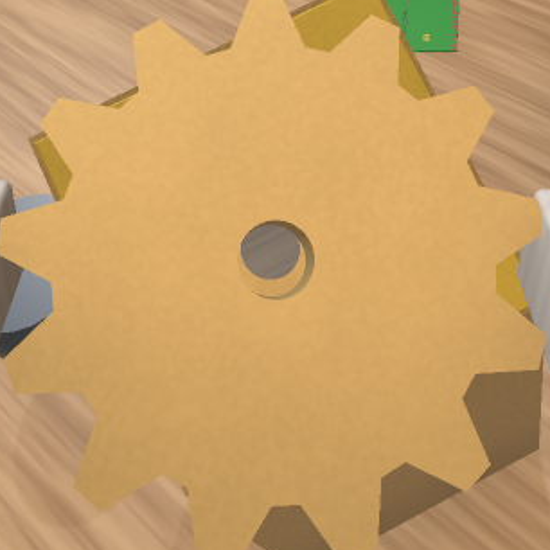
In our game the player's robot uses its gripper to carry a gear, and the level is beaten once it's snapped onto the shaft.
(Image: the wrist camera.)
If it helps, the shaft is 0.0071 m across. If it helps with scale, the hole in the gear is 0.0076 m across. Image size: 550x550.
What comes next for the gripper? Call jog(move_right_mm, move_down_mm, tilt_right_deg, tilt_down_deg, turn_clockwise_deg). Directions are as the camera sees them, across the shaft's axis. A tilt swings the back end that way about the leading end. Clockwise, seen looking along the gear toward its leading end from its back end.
jog(0.0, -0.7, -2, 5, 0)
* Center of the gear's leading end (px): (271,260)
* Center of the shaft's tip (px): (270,248)
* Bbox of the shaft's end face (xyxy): [240, 218, 300, 279]
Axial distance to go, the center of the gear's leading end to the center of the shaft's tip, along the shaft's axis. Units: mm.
Can't tell exactly from nearly end-on: probably 4 to 15 mm. A side view would settle it.
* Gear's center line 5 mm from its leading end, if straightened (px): (271,264)
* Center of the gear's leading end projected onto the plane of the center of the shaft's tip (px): (270,254)
